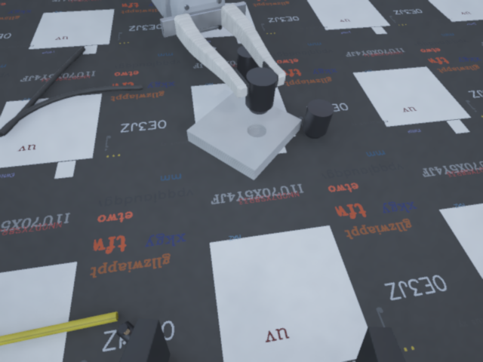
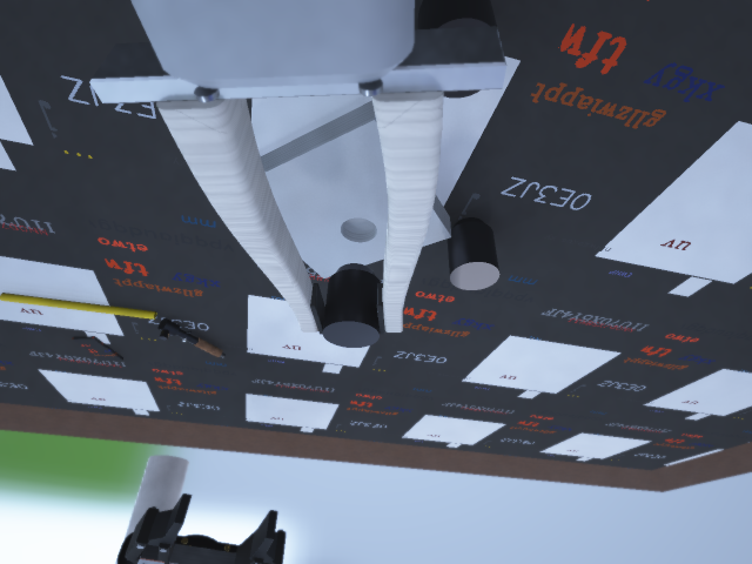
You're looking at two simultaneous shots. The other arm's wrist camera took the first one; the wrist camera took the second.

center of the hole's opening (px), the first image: [256, 130]
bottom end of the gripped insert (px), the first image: [258, 107]
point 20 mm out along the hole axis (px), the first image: [258, 114]
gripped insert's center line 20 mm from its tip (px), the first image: [260, 89]
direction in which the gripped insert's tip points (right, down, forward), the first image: [-0.03, 0.59, 0.81]
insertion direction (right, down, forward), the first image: [-0.02, 0.59, 0.81]
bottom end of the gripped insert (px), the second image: [355, 274]
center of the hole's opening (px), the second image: [358, 230]
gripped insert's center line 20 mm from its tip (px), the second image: [352, 311]
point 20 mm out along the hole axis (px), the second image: [356, 262]
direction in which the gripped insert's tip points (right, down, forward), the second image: [0.03, -0.82, 0.57]
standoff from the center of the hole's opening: 27.2 mm
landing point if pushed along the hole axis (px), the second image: [358, 230]
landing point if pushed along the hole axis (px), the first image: [256, 130]
